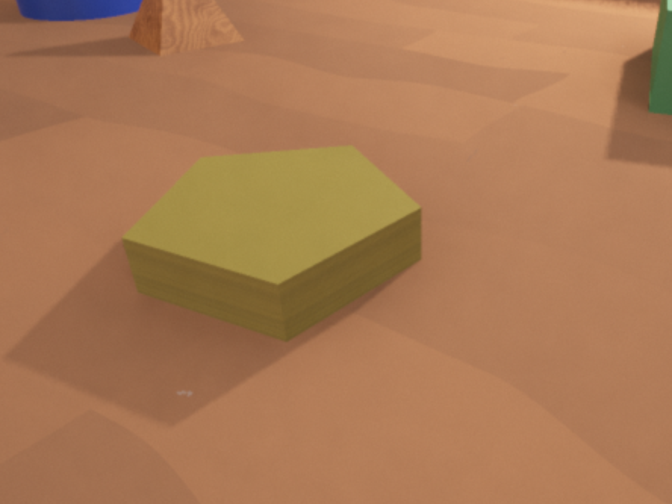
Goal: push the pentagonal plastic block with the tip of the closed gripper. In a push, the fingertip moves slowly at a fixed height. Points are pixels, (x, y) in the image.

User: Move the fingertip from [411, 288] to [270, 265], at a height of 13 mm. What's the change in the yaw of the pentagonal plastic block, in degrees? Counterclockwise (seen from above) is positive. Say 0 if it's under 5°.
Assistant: -29
